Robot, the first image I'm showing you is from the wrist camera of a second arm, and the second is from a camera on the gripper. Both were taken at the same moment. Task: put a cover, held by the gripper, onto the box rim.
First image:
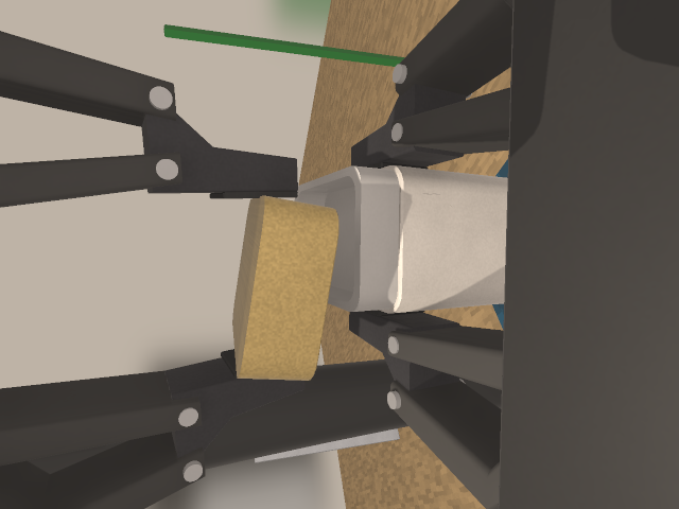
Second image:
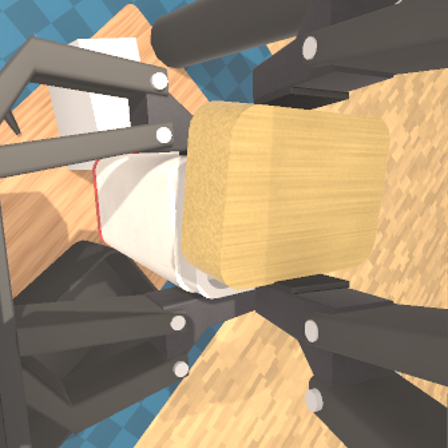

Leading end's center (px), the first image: [303, 279]
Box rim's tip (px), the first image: [320, 239]
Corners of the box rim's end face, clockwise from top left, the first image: [294, 187], [361, 162], [359, 315], [293, 290]
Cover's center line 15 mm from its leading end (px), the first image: [253, 273]
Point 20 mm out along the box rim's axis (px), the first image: [259, 238]
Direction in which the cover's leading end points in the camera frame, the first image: [0.94, 0.13, 0.31]
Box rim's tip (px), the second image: [273, 221]
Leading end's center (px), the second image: [271, 185]
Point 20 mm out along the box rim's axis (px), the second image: [314, 230]
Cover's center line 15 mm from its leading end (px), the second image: [308, 195]
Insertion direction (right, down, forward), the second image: [-0.53, -0.10, 0.84]
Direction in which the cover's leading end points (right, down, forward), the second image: [-0.64, -0.22, 0.74]
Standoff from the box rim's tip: 0.0079 m
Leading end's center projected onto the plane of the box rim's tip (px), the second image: [256, 183]
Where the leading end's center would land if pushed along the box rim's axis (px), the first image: [327, 278]
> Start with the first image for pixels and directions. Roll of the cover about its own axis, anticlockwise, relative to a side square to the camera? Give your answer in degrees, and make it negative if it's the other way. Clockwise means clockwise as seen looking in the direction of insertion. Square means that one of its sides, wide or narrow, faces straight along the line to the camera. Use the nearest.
-9
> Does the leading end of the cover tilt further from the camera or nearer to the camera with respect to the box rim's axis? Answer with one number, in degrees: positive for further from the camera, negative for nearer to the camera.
-7
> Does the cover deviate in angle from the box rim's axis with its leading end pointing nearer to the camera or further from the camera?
Nearer
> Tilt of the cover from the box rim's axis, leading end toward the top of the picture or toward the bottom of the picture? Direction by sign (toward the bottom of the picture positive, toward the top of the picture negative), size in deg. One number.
+8
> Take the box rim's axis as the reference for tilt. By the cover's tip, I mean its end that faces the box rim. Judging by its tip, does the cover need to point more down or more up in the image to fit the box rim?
up
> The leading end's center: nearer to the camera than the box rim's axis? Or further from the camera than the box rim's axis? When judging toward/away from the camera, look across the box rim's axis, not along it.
Nearer
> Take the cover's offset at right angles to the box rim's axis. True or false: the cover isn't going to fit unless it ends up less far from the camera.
False
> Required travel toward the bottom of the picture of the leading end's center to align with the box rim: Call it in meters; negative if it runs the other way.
-0.0126
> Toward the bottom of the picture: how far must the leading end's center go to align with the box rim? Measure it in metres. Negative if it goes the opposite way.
-0.0126
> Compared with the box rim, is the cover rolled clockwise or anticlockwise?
Clockwise
